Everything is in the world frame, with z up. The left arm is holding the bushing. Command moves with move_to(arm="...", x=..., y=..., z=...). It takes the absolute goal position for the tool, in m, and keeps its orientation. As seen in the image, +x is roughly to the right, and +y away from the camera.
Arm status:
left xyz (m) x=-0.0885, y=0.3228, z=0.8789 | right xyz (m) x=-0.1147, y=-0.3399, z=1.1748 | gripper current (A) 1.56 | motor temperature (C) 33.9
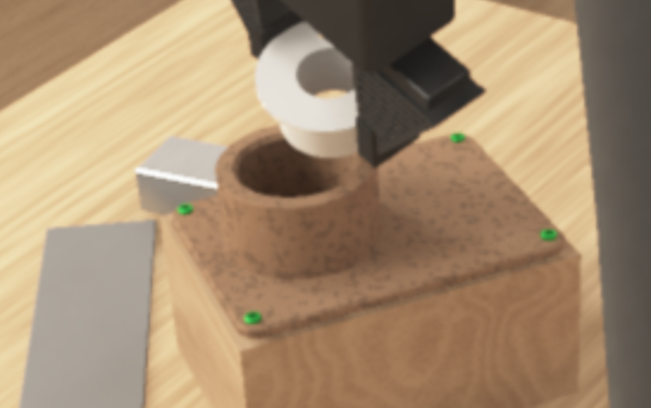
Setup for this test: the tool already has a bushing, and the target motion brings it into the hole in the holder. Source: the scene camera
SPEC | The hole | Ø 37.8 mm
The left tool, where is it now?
x=-0.0885, y=0.3228, z=0.8789

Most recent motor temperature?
33.9 C
